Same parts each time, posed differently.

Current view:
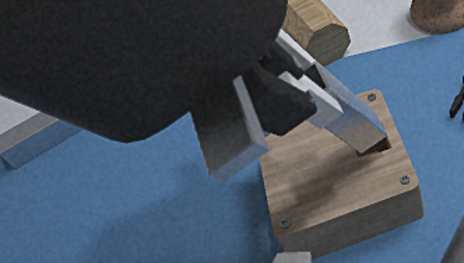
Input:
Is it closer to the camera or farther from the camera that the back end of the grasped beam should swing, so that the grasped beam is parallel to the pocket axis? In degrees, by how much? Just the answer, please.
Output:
Farther, 11°
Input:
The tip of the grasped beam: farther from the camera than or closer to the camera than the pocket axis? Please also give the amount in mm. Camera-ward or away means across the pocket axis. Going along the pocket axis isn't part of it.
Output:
Closer, 5 mm
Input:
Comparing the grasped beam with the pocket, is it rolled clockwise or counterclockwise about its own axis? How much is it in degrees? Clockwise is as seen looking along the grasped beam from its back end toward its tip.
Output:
Counterclockwise, 5°
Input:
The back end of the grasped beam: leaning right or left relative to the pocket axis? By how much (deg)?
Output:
Left, 19°

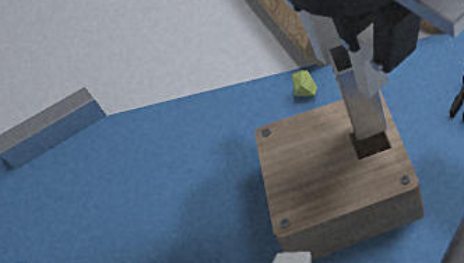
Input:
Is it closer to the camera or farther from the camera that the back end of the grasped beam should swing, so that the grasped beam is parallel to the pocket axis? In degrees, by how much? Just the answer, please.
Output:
Farther, 8°
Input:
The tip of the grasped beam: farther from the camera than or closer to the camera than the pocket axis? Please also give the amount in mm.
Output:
Farther, 5 mm
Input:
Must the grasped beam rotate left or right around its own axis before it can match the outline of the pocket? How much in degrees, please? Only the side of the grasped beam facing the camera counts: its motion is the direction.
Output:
Left, 2°
